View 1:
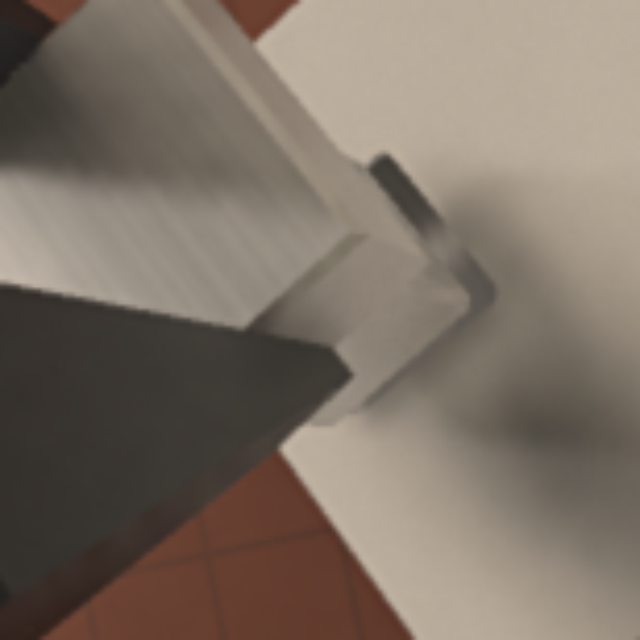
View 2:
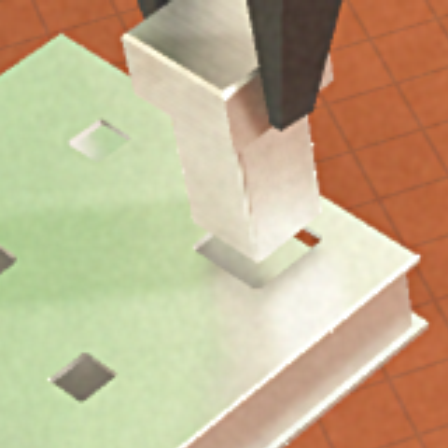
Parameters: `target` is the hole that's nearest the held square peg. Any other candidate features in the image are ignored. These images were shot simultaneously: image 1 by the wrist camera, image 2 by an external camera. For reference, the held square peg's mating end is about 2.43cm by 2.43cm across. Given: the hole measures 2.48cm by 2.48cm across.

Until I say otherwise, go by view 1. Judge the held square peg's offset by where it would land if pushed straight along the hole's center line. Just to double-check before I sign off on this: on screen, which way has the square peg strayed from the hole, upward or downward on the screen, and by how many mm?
Downward, 2.3 mm
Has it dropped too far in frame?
Yes
